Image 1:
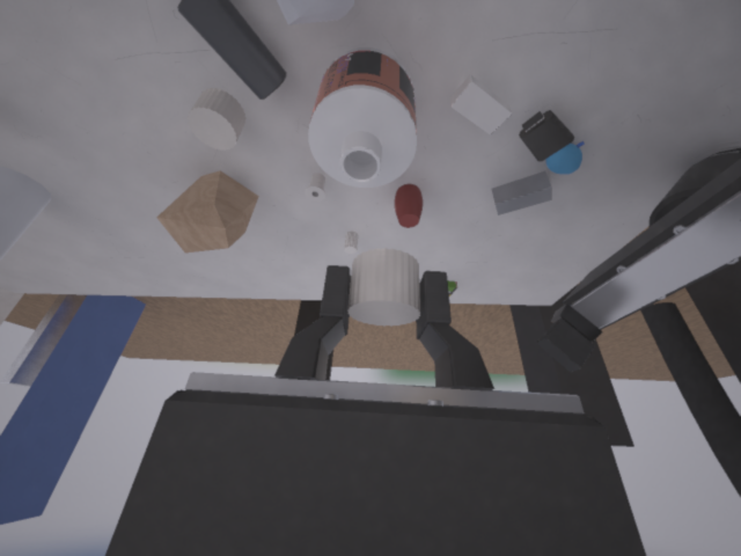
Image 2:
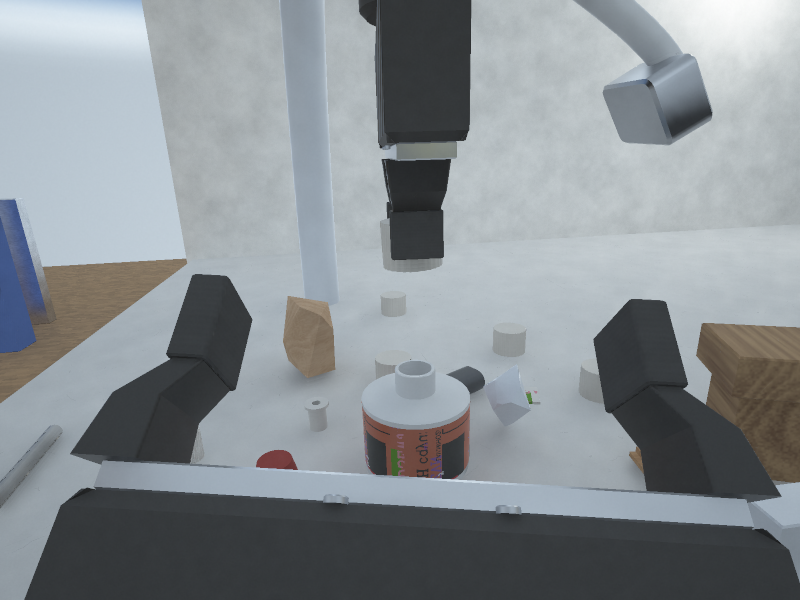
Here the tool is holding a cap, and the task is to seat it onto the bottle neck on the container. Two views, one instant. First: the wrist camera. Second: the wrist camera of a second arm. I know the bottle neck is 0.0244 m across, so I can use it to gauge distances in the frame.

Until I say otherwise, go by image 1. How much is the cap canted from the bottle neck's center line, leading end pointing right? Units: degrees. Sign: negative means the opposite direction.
0
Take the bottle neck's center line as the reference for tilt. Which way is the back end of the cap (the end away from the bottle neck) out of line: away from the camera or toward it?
Away from the camera
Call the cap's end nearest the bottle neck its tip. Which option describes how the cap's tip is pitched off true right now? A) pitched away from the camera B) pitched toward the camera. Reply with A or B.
B
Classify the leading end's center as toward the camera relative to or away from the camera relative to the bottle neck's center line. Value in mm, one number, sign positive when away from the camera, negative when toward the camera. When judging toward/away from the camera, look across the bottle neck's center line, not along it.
0.8
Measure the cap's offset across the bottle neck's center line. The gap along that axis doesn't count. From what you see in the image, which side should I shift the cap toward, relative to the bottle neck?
The left
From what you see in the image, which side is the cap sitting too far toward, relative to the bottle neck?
The right
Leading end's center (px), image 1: [385, 266]
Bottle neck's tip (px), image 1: [360, 165]
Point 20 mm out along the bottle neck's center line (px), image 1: [357, 190]
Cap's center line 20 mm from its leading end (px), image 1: [384, 306]
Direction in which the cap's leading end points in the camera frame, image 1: [0.06, -0.88, 0.47]
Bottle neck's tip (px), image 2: [414, 367]
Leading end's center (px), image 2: [412, 264]
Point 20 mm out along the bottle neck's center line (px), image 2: [414, 337]
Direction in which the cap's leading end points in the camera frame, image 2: [0.07, 0.95, 0.30]
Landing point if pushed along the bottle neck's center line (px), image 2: [415, 380]
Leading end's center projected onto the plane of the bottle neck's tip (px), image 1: [388, 169]
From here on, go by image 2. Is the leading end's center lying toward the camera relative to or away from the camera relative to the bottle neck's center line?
Toward
